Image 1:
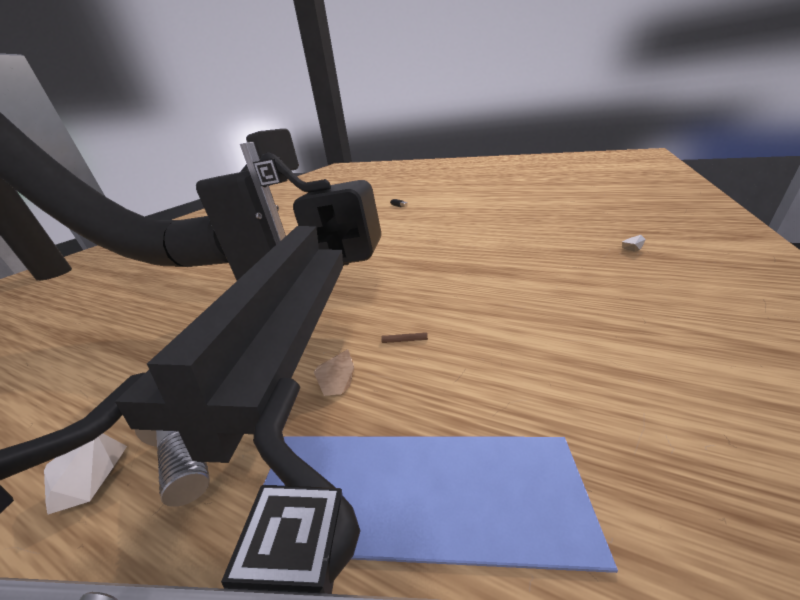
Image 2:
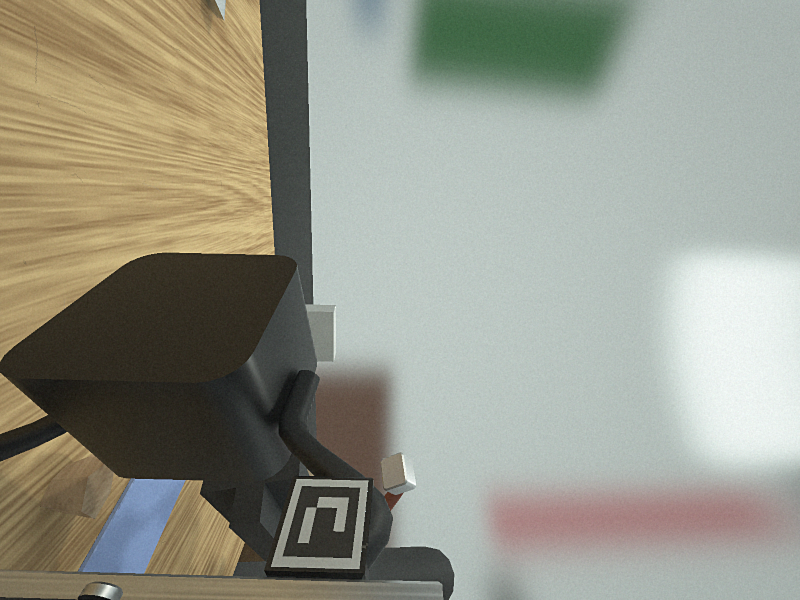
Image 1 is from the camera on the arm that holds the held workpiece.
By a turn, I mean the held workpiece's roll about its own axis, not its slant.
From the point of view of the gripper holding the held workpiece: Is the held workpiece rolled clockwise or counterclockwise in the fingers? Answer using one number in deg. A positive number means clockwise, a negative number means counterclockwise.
0

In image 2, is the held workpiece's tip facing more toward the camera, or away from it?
toward
